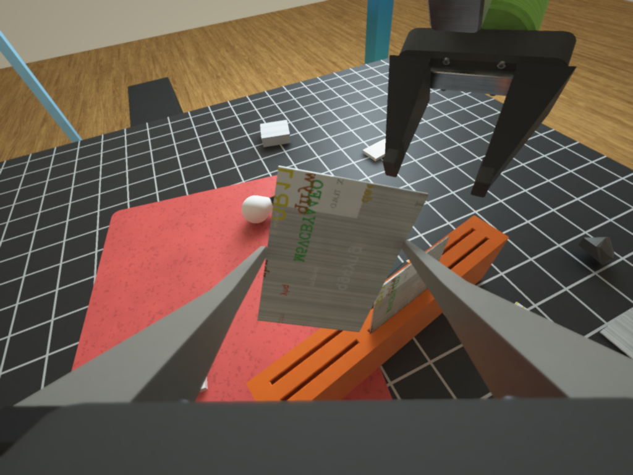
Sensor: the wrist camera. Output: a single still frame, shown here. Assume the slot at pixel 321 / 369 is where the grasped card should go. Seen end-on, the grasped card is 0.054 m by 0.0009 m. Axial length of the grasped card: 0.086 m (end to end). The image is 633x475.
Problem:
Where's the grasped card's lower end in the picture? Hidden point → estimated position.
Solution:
(309, 326)
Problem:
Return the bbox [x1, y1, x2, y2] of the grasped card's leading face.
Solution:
[259, 319, 356, 332]
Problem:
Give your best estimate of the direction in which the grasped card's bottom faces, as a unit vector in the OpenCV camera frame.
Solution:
[-0.20, 0.77, 0.61]
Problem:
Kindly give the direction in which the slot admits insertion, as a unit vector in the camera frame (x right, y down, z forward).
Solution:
[0.07, 0.64, 0.76]
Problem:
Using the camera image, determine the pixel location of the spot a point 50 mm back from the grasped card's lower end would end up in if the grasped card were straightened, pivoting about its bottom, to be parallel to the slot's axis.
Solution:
(298, 273)
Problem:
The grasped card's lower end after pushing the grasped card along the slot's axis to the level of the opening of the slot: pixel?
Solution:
(314, 349)
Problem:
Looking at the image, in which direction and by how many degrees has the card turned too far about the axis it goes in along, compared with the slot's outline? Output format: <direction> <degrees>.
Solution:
clockwise 36
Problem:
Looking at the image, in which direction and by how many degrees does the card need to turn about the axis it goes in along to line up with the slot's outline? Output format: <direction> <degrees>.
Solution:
counterclockwise 36
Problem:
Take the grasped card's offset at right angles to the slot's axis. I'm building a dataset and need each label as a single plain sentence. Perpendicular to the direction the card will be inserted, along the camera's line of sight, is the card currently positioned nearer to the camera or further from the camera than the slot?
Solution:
It is positioned further from the camera.
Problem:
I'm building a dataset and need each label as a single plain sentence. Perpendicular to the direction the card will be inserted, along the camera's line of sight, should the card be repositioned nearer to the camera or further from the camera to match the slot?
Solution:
It should be repositioned nearer to the camera.
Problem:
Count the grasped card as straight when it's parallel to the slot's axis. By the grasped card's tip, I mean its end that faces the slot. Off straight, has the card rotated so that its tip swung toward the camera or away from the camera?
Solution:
Toward the camera
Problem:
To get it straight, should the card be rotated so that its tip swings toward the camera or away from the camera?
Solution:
Away from the camera
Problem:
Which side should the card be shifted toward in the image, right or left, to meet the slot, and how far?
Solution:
Right, 1.8 mm
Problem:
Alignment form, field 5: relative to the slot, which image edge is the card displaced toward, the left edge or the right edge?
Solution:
Left edge
